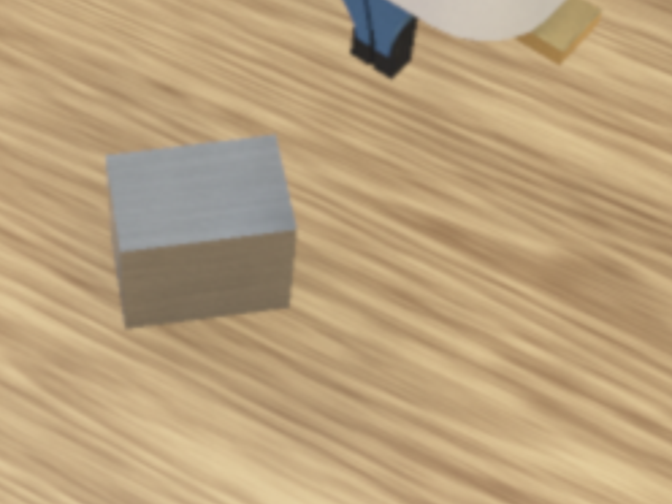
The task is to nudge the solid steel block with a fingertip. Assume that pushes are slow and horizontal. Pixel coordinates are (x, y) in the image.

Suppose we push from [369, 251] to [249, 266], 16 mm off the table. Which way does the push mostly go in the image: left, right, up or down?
left

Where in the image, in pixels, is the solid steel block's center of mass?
[199, 233]

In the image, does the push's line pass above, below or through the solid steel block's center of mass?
Below it

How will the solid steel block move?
It slides, and turns clockwise by about 25° (seen from above).
